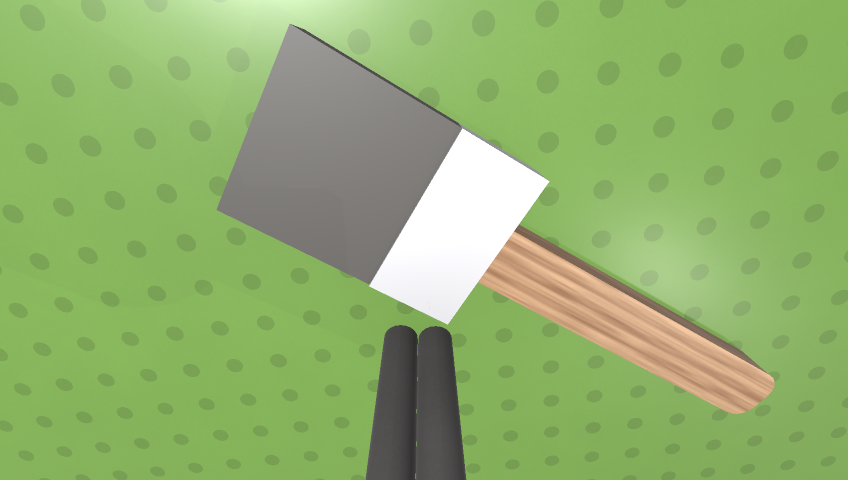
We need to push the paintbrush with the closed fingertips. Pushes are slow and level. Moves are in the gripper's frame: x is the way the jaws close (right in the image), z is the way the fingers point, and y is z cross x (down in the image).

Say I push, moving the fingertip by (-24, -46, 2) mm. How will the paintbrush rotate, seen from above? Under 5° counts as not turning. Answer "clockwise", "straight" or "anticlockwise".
clockwise
